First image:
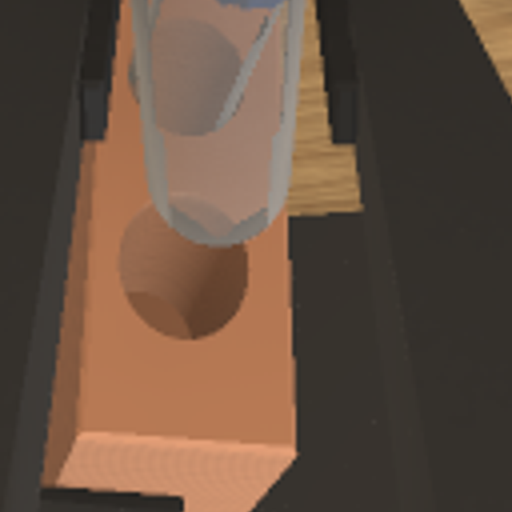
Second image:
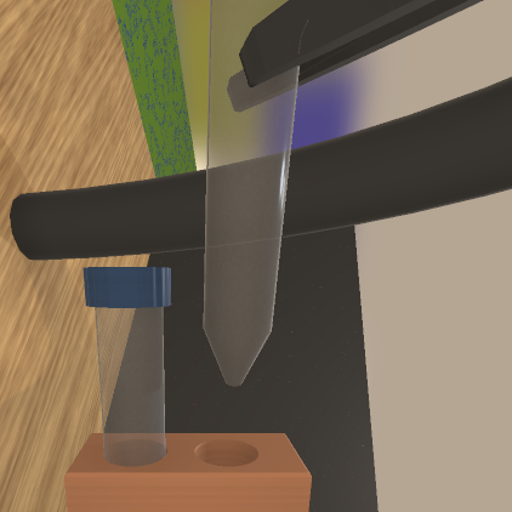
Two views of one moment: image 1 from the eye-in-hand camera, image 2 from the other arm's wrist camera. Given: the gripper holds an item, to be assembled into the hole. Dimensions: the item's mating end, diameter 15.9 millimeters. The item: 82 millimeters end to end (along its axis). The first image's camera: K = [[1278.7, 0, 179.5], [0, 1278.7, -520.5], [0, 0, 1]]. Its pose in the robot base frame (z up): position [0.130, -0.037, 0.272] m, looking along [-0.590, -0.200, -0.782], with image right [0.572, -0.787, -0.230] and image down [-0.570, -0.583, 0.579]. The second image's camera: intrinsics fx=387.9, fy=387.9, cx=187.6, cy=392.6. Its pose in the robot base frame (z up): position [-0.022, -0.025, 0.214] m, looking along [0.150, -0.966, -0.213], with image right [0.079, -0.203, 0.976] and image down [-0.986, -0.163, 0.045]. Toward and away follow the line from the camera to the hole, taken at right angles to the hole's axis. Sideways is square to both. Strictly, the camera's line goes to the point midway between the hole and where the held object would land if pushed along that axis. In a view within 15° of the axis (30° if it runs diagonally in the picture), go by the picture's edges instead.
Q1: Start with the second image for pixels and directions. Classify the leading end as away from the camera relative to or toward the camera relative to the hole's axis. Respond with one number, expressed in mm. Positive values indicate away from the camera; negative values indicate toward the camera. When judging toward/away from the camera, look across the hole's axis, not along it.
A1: +1
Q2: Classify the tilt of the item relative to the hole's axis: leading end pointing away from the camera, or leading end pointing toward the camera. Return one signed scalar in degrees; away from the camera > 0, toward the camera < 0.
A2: +11
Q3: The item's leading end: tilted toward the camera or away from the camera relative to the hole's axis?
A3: Away
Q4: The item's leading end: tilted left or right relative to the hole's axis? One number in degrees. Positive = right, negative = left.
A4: -1
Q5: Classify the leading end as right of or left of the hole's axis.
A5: Right
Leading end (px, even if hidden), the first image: (218,218)
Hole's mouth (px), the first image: (184,263)
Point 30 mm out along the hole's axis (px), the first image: (232,163)
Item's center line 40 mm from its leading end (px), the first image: (217,52)
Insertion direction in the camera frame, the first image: [-0.18, 0.75, 0.63]
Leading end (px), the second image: (233,382)
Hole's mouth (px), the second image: (226,451)
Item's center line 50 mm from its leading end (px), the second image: (248,147)
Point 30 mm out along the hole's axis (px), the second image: (229,337)
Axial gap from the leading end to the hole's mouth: 19 mm
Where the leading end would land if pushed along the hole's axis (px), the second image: (231,450)
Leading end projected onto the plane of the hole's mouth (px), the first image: (189,276)
